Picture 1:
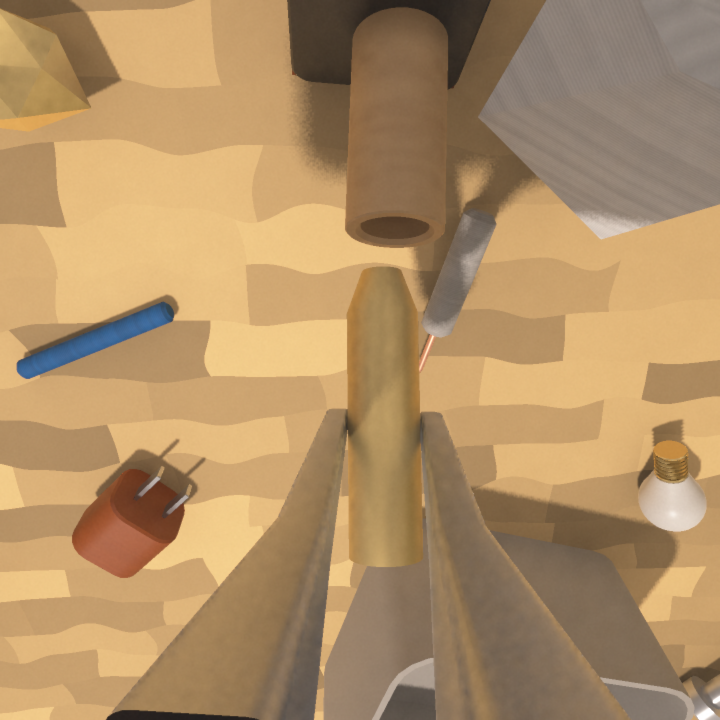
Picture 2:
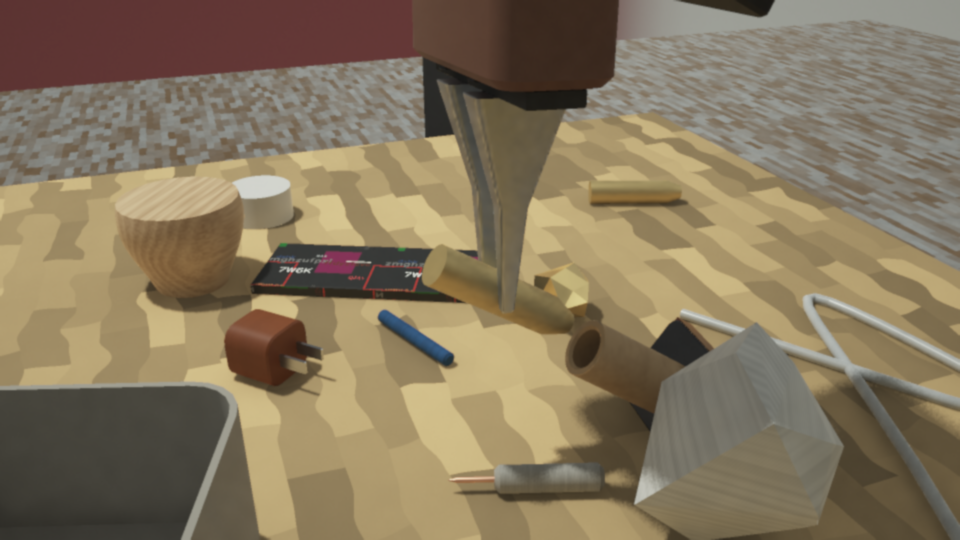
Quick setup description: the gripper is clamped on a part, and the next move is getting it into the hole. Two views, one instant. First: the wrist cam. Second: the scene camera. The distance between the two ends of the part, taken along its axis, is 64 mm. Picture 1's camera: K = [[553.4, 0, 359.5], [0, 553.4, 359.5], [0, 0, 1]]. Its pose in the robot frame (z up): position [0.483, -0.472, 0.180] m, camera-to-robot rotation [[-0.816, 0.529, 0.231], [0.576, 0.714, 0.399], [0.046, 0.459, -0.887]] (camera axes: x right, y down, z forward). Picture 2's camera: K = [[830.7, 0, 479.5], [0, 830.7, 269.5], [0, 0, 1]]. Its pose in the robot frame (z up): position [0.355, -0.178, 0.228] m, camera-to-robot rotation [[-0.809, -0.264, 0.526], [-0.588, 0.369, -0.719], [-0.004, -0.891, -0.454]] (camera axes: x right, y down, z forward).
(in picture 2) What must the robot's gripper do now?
Tilt the part's back end 3 deg up in the image and 2 deg away from the camera, pivoting on its leading end. Shift the part 6 mm down in the image and 2 mm toward the camera. Then slide it straight in.
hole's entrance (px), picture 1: (394, 231)
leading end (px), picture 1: (381, 271)
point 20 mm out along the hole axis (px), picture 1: (392, 312)
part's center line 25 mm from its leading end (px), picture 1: (383, 378)
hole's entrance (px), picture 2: (584, 347)
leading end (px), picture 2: (566, 323)
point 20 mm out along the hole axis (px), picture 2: (546, 328)
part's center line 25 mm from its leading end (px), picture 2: (518, 301)
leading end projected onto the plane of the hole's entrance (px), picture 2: (587, 334)
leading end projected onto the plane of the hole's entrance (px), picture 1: (383, 223)
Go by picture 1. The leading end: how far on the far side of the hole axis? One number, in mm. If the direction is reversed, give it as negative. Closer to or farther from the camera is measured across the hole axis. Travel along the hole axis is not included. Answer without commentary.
-5
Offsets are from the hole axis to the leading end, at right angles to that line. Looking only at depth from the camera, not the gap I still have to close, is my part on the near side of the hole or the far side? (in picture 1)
It's on the near side.
